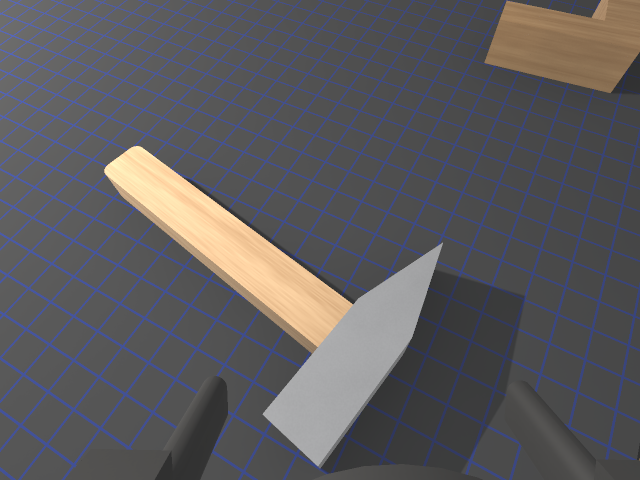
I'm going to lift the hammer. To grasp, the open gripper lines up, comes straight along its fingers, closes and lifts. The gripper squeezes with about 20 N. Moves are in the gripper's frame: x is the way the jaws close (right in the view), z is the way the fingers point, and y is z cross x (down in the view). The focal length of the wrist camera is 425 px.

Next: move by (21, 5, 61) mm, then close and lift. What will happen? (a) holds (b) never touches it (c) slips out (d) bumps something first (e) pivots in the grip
d

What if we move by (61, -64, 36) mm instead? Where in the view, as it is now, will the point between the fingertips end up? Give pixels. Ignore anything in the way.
(524, 194)

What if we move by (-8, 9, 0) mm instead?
(339, 426)

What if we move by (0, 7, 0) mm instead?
(364, 421)

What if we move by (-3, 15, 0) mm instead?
(355, 441)

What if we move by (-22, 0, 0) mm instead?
(296, 400)

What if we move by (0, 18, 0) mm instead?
(364, 452)

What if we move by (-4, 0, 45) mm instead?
(347, 343)

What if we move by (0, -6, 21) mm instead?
(361, 355)
